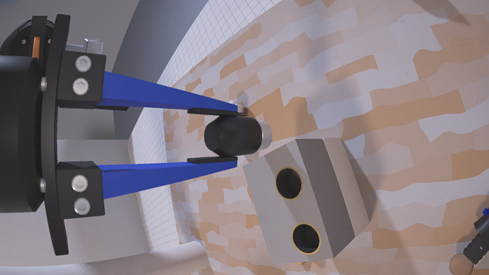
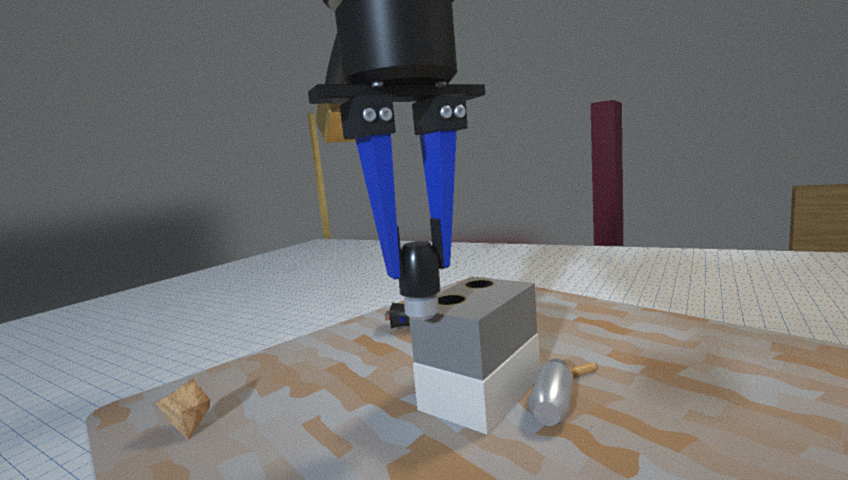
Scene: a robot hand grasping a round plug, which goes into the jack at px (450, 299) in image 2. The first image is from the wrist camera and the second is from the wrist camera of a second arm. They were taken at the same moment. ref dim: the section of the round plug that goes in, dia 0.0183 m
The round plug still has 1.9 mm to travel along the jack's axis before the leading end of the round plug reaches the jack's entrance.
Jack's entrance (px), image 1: (288, 183)
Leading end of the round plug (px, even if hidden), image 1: (264, 135)
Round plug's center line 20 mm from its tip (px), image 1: (240, 135)
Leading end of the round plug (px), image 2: (422, 316)
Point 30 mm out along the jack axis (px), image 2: (445, 252)
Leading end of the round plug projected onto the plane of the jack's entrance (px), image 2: (422, 319)
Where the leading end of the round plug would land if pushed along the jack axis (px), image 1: (266, 135)
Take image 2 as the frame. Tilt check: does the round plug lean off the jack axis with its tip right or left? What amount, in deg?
1.0° left
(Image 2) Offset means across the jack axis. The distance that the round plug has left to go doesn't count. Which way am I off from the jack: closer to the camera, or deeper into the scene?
Closer to the camera.
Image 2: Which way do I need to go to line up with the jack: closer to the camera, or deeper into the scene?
Deeper into the scene.
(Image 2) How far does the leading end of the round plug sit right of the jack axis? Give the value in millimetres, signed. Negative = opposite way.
-17
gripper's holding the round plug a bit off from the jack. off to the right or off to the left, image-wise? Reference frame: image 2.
to the left
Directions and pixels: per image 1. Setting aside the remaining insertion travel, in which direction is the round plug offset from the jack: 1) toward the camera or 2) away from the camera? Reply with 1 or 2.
2
